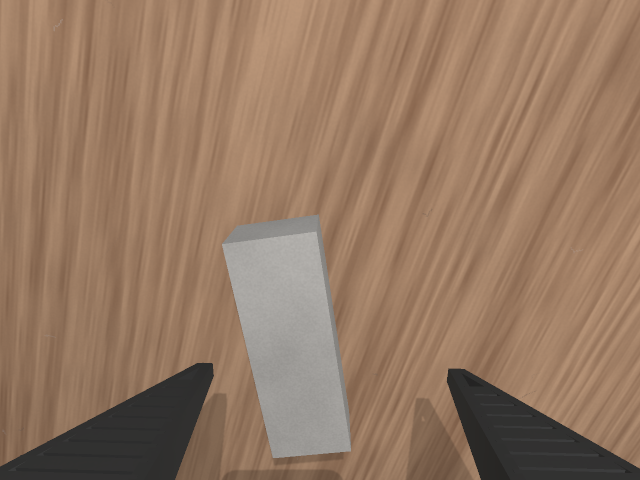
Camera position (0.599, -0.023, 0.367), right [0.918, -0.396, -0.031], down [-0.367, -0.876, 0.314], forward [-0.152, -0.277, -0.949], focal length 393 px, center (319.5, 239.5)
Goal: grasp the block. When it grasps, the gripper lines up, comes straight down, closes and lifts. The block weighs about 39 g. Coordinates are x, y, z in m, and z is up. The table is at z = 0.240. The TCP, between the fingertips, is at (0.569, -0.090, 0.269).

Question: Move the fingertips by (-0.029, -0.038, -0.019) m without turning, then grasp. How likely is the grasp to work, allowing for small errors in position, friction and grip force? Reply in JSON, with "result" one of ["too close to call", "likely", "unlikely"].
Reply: {"result": "unlikely"}

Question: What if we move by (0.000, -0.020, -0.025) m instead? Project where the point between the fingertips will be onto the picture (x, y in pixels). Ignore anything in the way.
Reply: (351, 370)

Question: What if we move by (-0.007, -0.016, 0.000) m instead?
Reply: (327, 419)

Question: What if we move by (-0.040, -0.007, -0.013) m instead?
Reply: (231, 399)

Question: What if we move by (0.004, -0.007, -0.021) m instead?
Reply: (347, 348)
